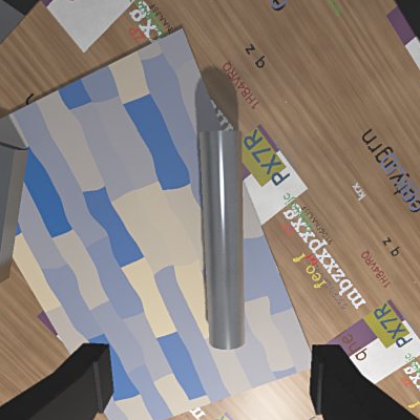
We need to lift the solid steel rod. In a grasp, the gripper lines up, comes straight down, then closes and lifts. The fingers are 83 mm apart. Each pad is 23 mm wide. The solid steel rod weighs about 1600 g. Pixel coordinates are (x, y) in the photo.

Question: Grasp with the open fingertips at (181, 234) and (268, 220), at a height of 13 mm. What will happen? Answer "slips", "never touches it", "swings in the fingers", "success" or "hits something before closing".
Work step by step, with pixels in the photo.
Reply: Way in: clear.
The fingers overlap it by 24 mm from their tips.
Width at the pads: 39 mm
Once gripped, the pads press on it about 10° from head-on.
Weight: about 1600 g
Center of mass: (224, 245), 15 mm horizontally from the middle of where it's gripped
That's more twist than the pads can resist.
Answer: swings in the fingers
